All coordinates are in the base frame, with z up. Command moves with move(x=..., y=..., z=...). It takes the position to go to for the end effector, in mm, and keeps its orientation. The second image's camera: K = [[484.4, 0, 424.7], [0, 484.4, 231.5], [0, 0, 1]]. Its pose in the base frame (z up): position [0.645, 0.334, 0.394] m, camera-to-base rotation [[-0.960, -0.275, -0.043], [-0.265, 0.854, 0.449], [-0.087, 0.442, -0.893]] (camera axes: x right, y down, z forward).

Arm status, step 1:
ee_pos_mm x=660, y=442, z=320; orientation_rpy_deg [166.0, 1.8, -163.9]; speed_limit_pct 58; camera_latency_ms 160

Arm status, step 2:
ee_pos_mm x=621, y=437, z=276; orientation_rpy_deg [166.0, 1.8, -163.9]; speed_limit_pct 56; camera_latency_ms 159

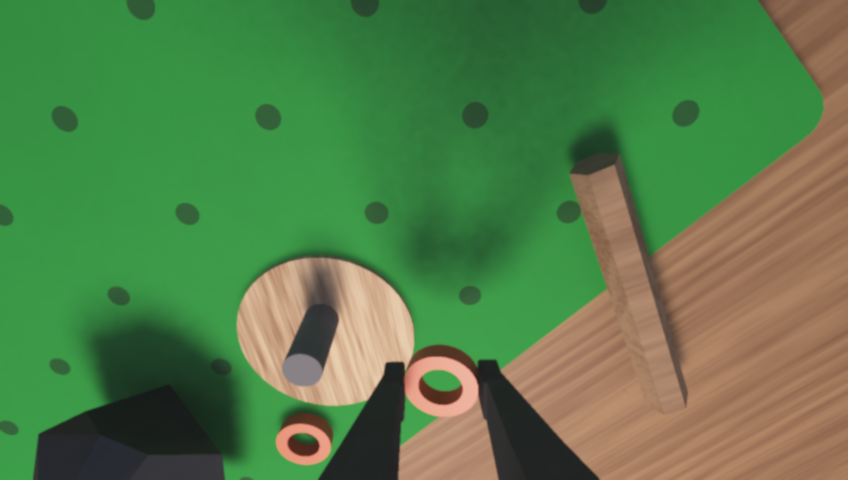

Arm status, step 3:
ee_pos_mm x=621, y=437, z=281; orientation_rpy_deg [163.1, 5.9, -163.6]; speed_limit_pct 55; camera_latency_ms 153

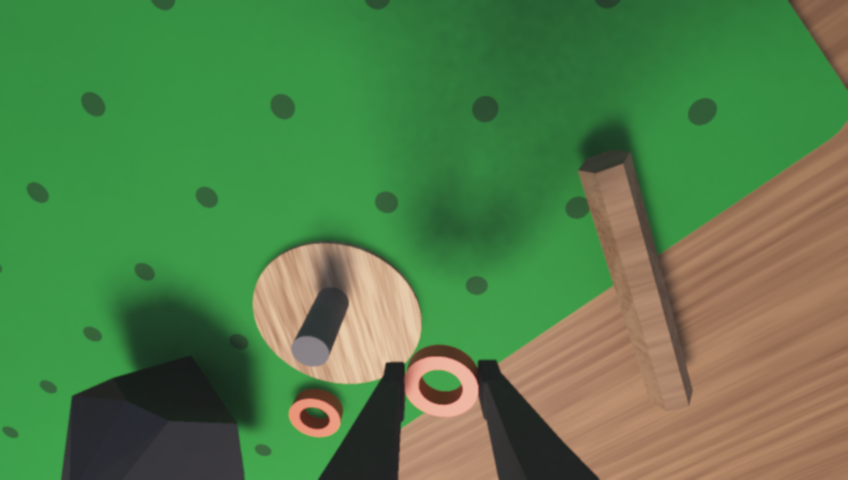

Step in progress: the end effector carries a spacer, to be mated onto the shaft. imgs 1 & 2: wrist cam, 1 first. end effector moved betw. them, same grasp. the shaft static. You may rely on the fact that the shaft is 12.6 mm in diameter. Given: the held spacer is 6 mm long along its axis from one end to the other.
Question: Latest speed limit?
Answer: 55%
